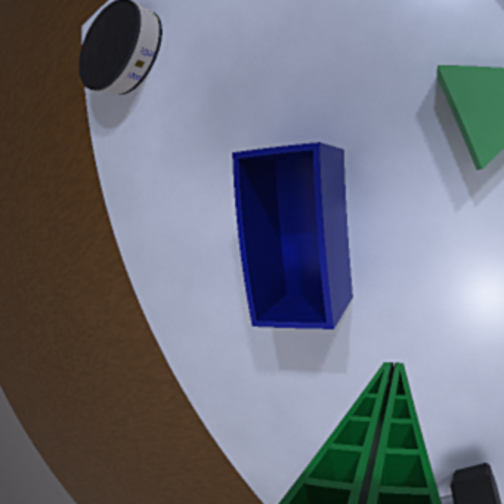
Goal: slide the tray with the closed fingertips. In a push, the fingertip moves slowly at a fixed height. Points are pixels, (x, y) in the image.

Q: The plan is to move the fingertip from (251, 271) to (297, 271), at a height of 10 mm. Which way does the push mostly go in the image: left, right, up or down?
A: right

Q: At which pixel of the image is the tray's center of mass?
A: (299, 232)

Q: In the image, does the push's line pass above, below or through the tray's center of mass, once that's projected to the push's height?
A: Below it

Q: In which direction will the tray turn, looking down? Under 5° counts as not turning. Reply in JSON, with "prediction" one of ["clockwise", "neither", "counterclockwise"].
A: {"prediction": "counterclockwise"}
